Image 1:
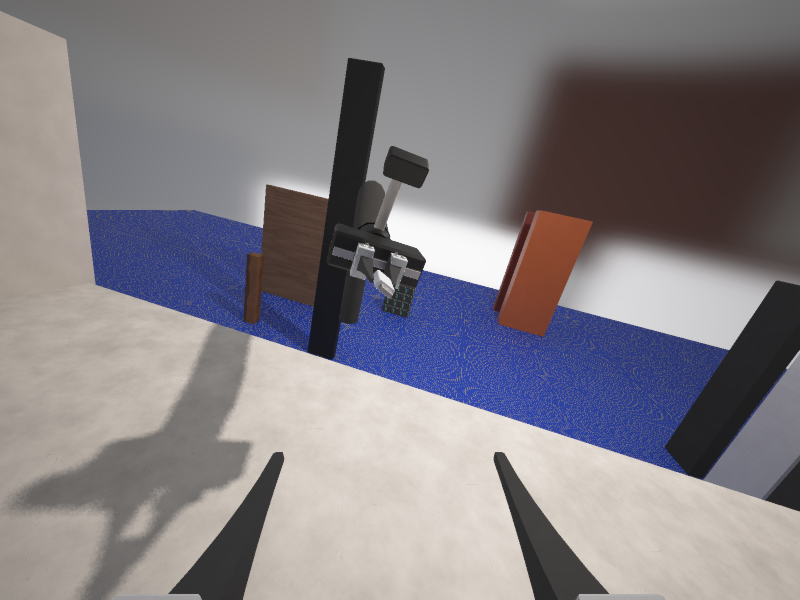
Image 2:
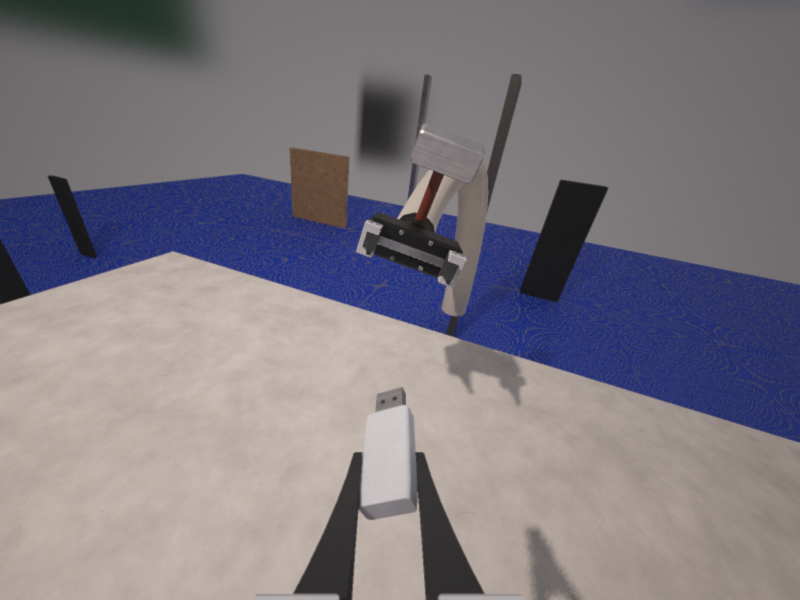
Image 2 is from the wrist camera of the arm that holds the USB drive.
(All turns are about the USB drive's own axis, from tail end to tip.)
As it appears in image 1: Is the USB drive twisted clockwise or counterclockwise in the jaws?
clockwise
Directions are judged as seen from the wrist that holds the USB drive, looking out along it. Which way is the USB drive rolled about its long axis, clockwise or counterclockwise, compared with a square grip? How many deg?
counterclockwise, 22.7°
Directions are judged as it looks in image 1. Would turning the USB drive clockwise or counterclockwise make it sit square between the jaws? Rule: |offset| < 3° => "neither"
counterclockwise
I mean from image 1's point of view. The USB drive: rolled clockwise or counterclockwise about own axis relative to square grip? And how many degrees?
clockwise, 22.7°
